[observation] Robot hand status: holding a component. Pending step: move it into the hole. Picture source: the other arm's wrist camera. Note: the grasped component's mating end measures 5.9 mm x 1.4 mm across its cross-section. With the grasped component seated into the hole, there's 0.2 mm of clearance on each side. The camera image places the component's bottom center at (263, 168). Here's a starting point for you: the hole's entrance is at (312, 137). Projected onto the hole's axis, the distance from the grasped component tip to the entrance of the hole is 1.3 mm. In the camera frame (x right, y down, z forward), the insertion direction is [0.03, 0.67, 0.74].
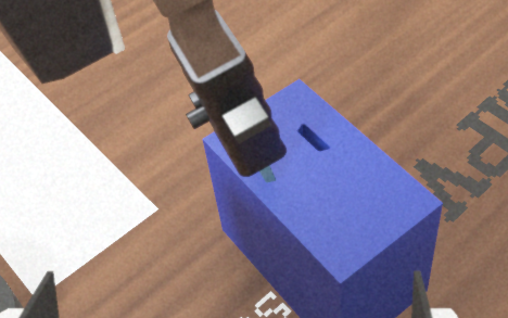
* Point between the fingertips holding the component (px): (159, 10)
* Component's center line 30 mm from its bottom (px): (198, 30)
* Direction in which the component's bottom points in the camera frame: [0.19, 0.58, 0.79]
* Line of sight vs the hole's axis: 39°
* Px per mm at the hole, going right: 6.7
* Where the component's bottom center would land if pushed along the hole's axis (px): (264, 174)
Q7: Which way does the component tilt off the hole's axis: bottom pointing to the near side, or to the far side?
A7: Far side
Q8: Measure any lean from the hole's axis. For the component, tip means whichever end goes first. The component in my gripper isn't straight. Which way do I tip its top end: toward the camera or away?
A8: Away from the camera.
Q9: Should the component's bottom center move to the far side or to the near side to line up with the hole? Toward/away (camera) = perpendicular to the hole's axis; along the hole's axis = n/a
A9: Far side
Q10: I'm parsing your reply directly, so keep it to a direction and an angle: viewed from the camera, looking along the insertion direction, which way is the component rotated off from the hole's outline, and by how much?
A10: clockwise 11°
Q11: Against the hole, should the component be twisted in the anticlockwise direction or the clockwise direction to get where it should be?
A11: anticlockwise
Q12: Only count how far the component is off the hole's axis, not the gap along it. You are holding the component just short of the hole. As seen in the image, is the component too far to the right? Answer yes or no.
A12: No
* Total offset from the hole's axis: 9.5 mm
